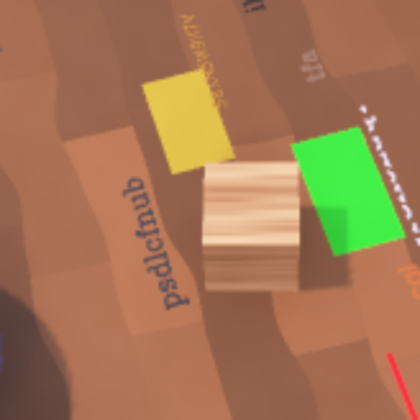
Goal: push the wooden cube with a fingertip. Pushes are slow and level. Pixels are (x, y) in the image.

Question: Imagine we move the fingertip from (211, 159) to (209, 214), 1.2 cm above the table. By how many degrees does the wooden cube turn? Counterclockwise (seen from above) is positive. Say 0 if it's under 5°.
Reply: 32

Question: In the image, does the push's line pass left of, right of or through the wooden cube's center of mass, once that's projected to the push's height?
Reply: Left of it

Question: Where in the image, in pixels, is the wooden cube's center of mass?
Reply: (251, 227)
